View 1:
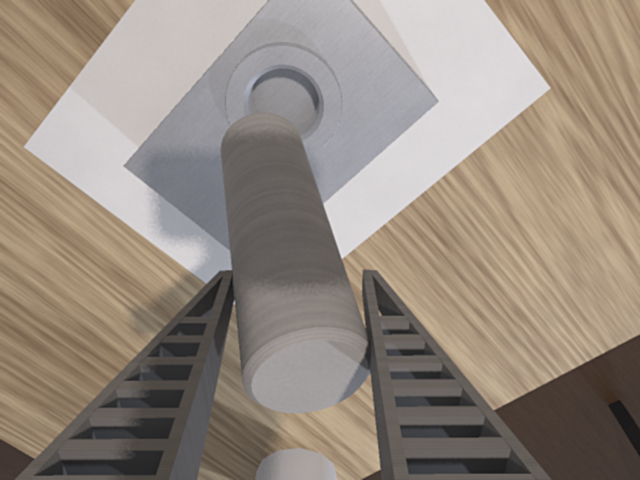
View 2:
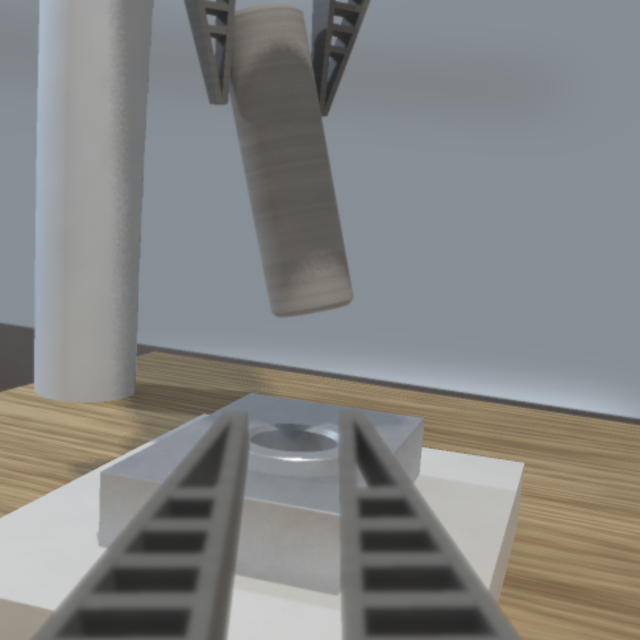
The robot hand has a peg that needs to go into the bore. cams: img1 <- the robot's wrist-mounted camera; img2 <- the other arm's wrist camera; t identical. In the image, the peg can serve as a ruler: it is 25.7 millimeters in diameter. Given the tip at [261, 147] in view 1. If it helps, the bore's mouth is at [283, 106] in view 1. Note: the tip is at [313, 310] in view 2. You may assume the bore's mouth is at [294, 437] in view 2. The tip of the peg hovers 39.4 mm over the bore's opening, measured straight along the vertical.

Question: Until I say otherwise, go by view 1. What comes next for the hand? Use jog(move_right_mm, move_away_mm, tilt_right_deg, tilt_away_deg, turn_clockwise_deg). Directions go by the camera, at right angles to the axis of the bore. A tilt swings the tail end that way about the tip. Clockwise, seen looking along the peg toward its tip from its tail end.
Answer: jog(4.0, -3.3, -13, -7, 0)
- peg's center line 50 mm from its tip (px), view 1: [283, 250]
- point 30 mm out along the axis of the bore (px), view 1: [278, 131]
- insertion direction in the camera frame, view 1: [0.00, -0.50, 0.86]
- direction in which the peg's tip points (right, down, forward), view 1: [-0.19, -0.63, 0.75]
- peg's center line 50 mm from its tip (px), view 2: [283, 145]
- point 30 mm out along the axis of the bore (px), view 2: [300, 342]
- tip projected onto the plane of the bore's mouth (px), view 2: [305, 434]
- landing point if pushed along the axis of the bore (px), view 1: [271, 111]
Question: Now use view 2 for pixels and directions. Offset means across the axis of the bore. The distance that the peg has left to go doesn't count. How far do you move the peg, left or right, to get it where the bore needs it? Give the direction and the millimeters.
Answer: 3.2 mm left
